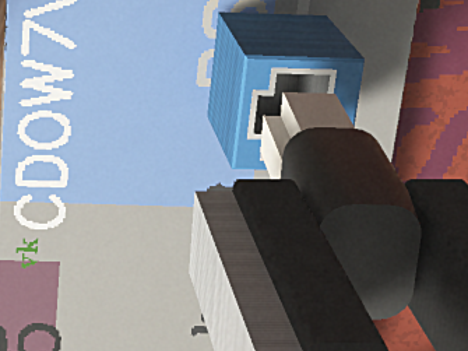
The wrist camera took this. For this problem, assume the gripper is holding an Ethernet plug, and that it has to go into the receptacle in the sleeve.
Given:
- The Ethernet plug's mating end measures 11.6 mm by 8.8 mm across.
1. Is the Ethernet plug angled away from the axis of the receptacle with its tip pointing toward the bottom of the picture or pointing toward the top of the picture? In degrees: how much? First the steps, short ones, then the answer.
Tip at [304, 133]
30 mm back along its center line: [356, 242]
If it were straight, that would be at [375, 244]
The difference has a component of 1.3 px toward the top of the picture
At about 8.37 px/mm, that's 1.3 / 8.37 = 0.2 mm
Its rear end leans asin(0.2 / 30) = 0° that way
So: 0 deg
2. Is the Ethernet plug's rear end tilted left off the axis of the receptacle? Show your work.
Tip at [304, 133]
30 mm back along its center line: [356, 242]
If it were straight, that would be at [375, 244]
The difference has a component of 18.7 px left
At about 9.33 px/mm, that's 18.7 / 9.33 = 2.0 mm
Its rear end leans asin(2.0 / 30) = 4° that way, so its tip points right
So: yes
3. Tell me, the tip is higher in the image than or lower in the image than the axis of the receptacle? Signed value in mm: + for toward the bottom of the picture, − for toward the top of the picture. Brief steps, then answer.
Tip at [304, 133], receptacle at [297, 115]
Gap along the axis ≈ 10.1 mm
Pushed straight in, it lands at [286, 104]
Its miss has a component of 11.0 px toward the top of the picture
Scale that way ≈ 6.74 px/mm
Offset = 11.0 / 6.74 = 1.6 mm
So: -1.6
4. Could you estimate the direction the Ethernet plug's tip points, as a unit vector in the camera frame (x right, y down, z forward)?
[0.07, -0.34, 0.94]
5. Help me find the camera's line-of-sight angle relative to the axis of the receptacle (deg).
27
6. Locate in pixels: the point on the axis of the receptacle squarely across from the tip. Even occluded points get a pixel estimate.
[316, 145]
